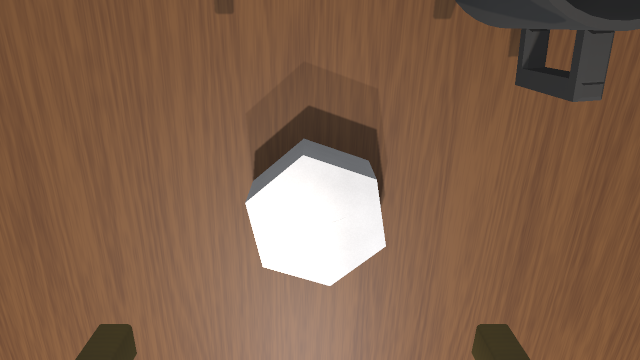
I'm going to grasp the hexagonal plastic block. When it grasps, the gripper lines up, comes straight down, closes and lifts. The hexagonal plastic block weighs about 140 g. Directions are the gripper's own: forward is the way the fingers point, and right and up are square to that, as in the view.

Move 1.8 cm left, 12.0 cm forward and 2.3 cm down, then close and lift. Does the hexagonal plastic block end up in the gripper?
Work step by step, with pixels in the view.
Open fingertips: (192, 219) and (358, 220)
Their height above the table: 2.3 cm
Way in: a finger hits the hexagonal plastic block at (374, 219).
Answer: No.

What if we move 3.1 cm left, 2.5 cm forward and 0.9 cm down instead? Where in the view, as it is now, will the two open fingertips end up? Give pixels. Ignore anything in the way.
(78, 306) and (355, 306)

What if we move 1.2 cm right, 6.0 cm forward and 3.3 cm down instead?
(227, 298) and (439, 298)

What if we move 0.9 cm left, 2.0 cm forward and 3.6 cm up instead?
(115, 193) and (438, 196)
